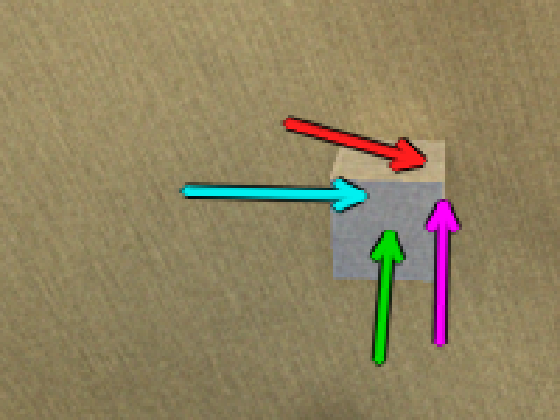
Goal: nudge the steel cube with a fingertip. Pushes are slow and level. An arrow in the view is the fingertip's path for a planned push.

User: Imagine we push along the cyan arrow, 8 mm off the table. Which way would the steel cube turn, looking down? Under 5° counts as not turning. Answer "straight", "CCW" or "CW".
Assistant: straight
